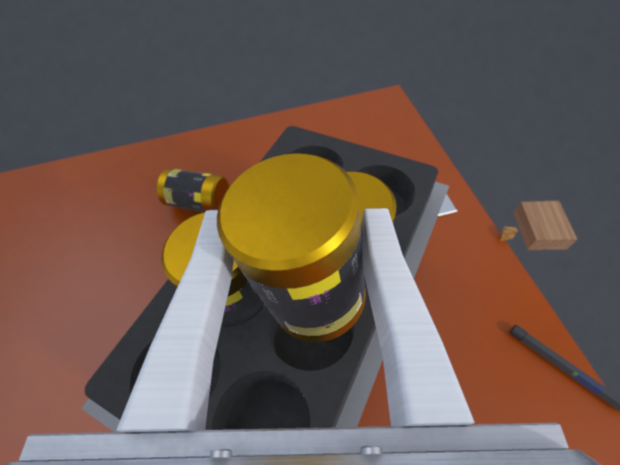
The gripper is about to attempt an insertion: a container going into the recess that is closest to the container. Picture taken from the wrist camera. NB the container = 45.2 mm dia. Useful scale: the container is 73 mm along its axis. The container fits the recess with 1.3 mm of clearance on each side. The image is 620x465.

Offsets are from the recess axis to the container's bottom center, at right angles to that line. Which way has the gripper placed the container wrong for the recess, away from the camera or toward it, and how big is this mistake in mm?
Away from the camera, 2.4 mm.

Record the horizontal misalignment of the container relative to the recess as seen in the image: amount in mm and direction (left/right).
6.2 mm right

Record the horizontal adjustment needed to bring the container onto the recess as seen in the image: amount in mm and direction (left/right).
6.2 mm left

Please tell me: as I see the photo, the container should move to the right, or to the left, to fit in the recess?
To the left

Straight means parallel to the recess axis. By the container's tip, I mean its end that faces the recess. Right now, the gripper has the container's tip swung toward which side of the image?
Right
